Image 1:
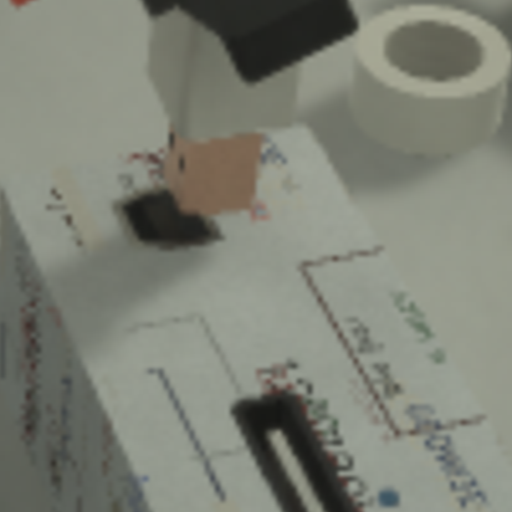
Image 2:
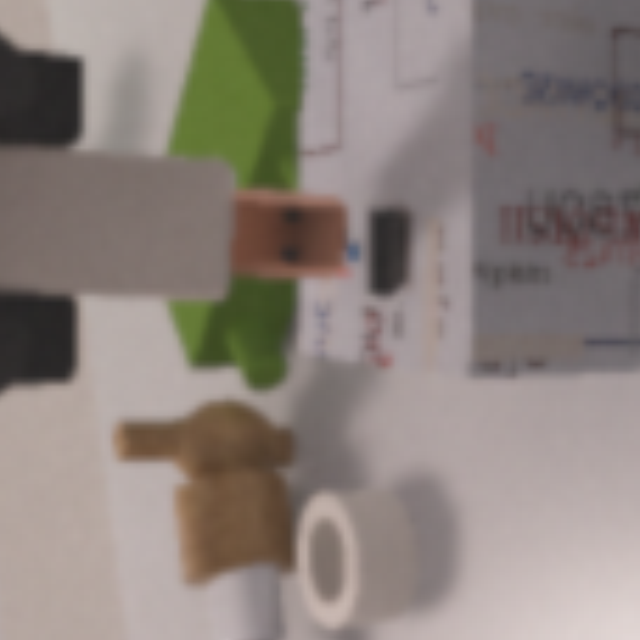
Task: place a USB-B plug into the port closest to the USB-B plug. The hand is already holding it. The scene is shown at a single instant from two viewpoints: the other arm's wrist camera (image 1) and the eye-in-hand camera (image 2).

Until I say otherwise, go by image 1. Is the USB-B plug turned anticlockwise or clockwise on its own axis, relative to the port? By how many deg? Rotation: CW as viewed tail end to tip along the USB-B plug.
Clockwise, 2°
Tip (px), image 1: (205, 190)
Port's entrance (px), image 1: (164, 217)
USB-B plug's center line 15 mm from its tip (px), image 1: (221, 75)
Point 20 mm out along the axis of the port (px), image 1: (175, 62)
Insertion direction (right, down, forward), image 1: [0.02, 0.77, 0.64]
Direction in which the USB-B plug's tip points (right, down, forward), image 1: [-0.02, 0.75, 0.66]
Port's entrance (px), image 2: (387, 252)
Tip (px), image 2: (332, 237)
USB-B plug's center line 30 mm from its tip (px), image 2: (15, 218)
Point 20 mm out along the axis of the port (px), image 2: (183, 248)
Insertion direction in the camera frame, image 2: [0.94, 0.04, 0.33]
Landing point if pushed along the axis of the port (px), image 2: (369, 238)
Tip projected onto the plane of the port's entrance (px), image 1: (203, 219)
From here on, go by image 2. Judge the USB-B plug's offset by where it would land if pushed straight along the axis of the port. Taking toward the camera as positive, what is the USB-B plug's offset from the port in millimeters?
-4 mm
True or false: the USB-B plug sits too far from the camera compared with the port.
True
